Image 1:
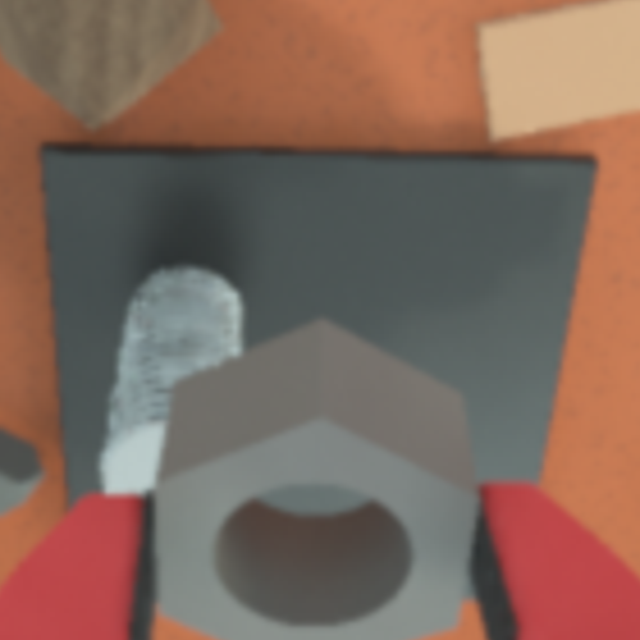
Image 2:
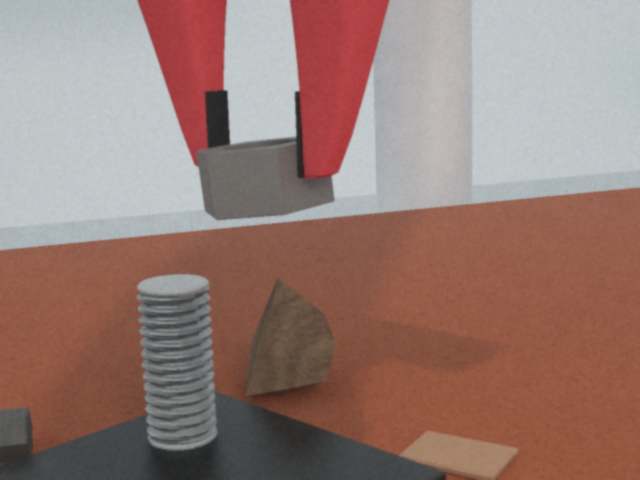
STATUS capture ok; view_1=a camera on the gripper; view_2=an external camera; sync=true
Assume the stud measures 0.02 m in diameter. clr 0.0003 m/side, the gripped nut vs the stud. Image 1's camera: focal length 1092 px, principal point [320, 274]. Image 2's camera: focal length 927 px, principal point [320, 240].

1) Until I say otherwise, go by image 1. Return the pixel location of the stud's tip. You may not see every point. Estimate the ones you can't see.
[172, 479]

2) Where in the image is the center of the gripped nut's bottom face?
[314, 449]

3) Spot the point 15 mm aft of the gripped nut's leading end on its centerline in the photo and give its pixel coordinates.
[313, 544]

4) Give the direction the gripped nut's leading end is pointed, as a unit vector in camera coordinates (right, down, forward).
[0.01, -0.52, 0.85]

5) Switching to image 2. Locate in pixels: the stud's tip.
[172, 282]

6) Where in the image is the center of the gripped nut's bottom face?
[268, 207]

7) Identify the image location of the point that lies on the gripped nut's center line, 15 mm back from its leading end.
[261, 151]

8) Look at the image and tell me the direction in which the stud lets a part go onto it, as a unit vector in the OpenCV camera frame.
[0.03, 0.98, 0.19]

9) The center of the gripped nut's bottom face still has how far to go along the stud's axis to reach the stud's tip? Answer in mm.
19.5 mm

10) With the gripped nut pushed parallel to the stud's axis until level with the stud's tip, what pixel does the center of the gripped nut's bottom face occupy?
[271, 277]

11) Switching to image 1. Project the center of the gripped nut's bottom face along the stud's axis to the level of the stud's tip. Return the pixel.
[305, 358]

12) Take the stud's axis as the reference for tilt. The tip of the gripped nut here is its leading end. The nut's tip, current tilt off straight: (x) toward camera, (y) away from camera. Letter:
x

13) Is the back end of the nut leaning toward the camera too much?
No

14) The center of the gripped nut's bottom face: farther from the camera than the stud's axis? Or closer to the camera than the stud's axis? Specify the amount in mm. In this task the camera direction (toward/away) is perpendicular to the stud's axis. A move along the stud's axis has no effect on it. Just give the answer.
closer, 19.9 mm

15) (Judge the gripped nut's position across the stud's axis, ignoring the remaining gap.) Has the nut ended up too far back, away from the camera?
No

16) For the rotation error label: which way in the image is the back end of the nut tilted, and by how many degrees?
Left, 4°
